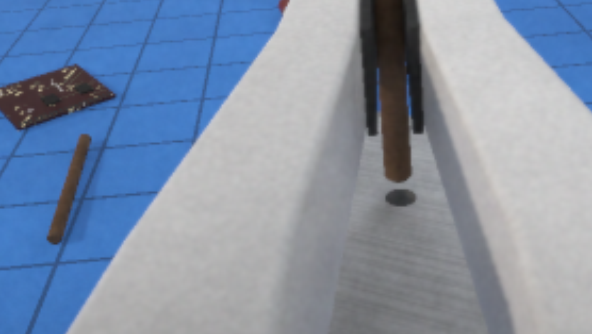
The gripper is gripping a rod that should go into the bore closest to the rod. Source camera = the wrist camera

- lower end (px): (398, 177)
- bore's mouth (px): (400, 197)
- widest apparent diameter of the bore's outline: 32 px
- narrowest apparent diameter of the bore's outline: 18 px
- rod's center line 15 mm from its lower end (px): (393, 94)
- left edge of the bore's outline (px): (385, 198)
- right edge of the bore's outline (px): (416, 196)
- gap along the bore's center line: 1.7 mm
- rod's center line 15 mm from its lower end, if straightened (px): (393, 94)
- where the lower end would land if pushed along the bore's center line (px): (398, 186)

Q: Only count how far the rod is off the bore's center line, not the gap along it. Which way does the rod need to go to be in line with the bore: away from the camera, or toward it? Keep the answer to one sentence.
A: It needs to go toward the camera.

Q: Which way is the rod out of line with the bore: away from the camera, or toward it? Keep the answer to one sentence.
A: It is out of line away from the camera.
